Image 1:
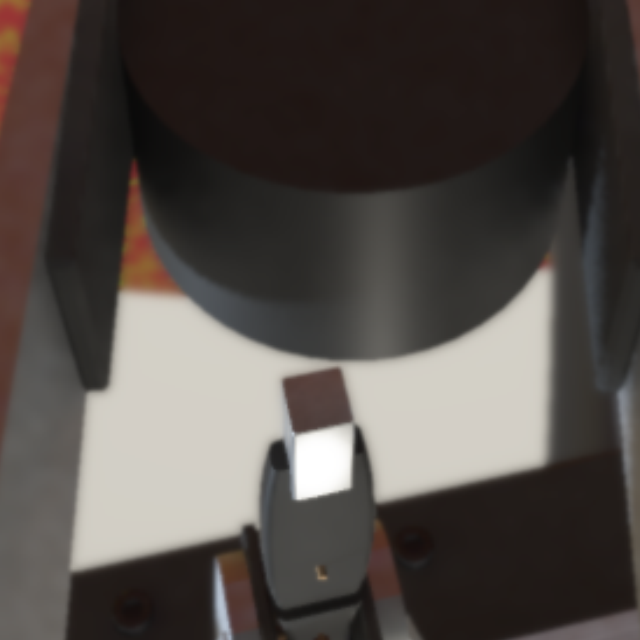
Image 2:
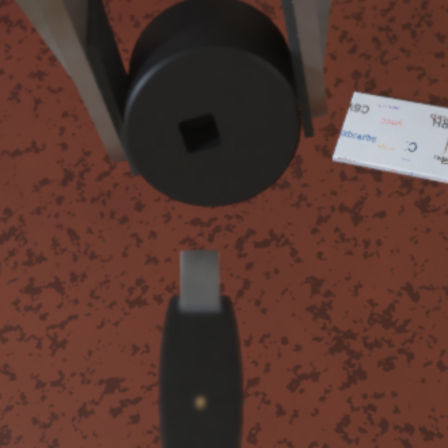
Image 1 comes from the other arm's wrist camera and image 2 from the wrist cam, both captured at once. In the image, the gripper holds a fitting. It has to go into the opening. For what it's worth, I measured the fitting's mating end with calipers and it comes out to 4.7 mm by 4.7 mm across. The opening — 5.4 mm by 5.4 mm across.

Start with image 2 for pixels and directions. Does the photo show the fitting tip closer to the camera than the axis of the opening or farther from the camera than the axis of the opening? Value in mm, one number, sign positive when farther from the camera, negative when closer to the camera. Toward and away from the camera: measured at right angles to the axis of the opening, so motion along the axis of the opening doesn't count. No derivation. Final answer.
1.4

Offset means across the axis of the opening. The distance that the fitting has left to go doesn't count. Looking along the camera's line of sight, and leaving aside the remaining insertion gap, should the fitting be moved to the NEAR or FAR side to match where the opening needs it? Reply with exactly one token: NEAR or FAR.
NEAR

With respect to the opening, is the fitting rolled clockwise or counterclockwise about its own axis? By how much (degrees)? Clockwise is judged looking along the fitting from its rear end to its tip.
Clockwise, 16.5 degrees

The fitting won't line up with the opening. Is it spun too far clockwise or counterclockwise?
It's spun 16.5° too far clockwise.

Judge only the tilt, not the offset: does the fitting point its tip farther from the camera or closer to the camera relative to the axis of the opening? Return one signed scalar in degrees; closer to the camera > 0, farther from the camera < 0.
1.4

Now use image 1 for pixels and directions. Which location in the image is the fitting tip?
(317, 399)

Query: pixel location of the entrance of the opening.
(323, 180)

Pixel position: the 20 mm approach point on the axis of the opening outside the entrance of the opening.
(324, 355)

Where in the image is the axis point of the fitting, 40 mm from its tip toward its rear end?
(316, 618)

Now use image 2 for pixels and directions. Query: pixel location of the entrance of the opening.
(200, 133)

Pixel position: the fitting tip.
(199, 264)

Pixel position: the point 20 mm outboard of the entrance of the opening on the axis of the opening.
(201, 215)

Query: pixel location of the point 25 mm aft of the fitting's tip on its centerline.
(201, 412)

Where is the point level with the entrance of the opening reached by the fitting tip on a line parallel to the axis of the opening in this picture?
(198, 142)

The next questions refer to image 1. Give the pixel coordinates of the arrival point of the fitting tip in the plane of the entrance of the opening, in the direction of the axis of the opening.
(313, 162)

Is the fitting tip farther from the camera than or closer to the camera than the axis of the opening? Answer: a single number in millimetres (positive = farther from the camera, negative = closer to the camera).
1.4

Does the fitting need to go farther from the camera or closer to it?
Closer to the camera, by 1.4 mm.
